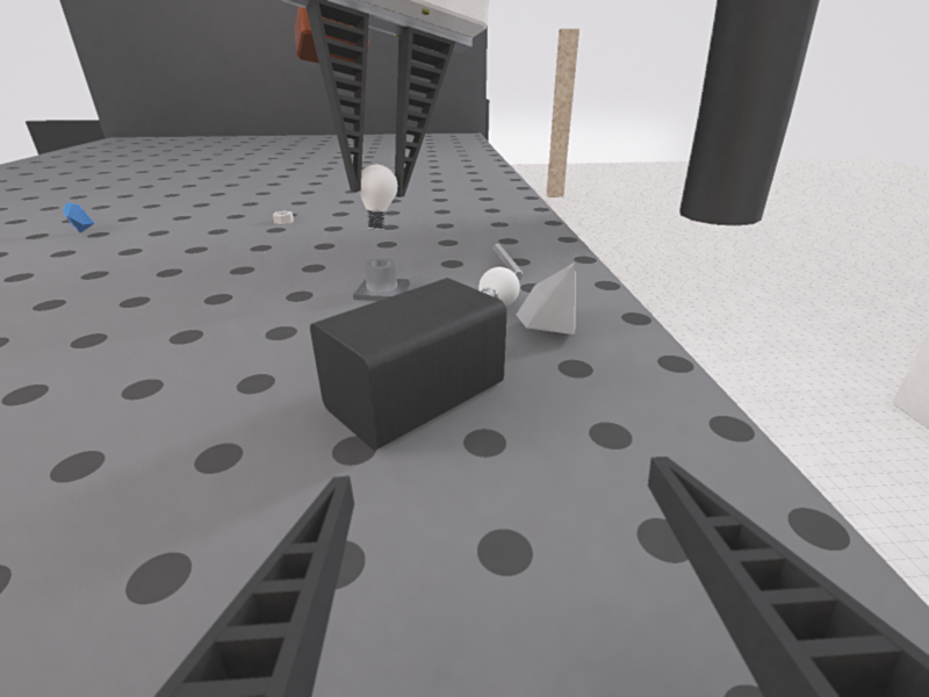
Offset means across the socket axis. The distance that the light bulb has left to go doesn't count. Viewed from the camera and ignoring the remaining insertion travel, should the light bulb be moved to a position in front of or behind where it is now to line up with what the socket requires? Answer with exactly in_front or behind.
in_front
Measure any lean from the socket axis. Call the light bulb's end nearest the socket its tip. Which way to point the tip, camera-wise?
Away from the camera.
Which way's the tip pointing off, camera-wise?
Toward the camera.
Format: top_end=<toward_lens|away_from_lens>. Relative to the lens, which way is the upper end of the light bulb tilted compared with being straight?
top_end=away_from_lens
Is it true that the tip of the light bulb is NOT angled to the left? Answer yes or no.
no
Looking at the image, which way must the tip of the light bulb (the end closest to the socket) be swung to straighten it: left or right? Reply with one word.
right
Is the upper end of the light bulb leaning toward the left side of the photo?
No
